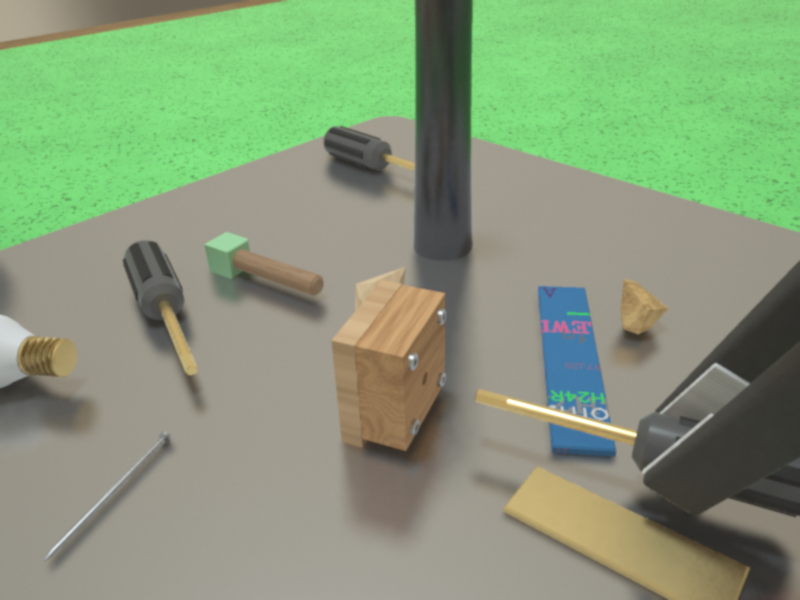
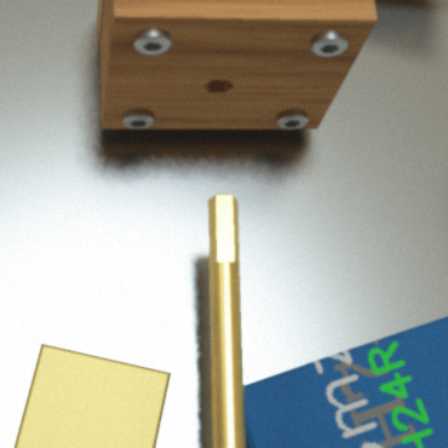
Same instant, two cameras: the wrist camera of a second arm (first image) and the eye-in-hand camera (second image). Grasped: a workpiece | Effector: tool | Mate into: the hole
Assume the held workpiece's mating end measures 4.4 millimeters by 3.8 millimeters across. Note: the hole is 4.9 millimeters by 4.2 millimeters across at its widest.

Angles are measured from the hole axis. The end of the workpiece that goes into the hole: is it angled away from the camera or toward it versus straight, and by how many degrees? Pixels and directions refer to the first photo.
Away from the camera, 2°

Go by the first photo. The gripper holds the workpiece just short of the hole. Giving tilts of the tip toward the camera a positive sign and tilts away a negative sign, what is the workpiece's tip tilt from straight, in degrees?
-2°

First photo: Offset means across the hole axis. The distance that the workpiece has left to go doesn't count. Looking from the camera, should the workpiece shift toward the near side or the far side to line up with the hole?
Near side

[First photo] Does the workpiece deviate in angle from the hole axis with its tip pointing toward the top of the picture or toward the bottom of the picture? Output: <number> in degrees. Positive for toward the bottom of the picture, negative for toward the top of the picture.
-1

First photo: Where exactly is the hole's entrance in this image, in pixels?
[424, 378]

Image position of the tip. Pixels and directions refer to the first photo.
[476, 395]

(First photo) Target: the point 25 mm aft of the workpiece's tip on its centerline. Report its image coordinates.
[557, 417]

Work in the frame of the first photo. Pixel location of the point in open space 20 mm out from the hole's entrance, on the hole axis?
[485, 393]

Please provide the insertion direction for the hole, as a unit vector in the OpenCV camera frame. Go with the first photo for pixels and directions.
[-0.92, -0.19, 0.34]

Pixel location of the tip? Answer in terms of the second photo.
[222, 198]

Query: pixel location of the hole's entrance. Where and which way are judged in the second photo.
[218, 86]

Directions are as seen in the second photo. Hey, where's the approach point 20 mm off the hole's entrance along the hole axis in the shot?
[227, 212]

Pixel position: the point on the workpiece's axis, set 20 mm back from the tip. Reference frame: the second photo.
[226, 336]

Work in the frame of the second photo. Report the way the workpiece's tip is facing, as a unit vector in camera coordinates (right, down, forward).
[-0.02, -0.90, 0.44]

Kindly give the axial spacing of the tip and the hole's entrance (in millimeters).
17.3 mm

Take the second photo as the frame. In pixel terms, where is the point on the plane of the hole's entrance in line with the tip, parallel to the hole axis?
[215, 90]

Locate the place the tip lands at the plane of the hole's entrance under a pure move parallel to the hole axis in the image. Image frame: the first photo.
[424, 382]

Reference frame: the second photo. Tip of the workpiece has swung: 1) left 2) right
2

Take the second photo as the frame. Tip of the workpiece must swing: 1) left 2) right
1

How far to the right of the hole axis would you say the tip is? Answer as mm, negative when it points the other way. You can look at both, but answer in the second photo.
-0.5

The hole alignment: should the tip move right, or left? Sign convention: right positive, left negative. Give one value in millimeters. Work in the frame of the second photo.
0.5
